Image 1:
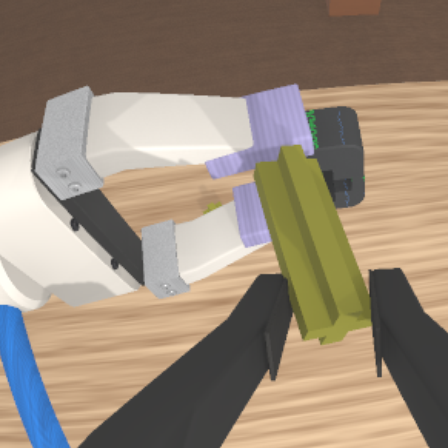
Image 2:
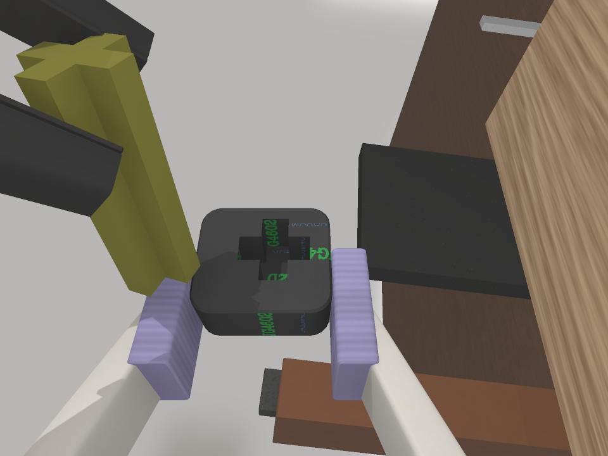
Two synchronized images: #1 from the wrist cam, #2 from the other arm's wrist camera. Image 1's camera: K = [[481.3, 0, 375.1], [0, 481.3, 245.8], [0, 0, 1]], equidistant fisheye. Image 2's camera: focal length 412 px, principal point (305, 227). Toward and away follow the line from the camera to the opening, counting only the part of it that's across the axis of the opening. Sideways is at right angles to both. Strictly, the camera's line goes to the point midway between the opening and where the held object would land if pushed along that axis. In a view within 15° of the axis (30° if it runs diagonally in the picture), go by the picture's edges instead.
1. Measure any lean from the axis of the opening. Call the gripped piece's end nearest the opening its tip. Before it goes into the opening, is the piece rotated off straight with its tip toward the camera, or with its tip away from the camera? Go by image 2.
It's rotated with its tip toward the camera.
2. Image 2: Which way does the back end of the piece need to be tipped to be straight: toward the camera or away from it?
The back end needs to be tipped toward the camera.
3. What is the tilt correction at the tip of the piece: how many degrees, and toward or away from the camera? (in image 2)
11° away from the camera
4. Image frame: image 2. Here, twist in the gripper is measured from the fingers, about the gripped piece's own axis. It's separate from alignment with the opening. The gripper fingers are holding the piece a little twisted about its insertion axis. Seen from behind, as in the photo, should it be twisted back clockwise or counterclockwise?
Counterclockwise
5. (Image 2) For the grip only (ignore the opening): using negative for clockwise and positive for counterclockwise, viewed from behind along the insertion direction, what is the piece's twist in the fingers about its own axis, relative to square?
-20°
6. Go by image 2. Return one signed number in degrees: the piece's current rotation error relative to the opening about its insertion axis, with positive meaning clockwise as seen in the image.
20
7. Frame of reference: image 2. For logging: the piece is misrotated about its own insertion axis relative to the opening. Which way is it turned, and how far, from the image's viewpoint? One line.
clockwise 20 degrees
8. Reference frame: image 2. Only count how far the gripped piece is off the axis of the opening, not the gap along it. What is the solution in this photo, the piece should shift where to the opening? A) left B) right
B
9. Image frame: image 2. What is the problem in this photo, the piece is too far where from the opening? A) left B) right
A
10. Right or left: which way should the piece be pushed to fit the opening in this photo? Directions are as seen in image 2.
It should be pushed to the right.
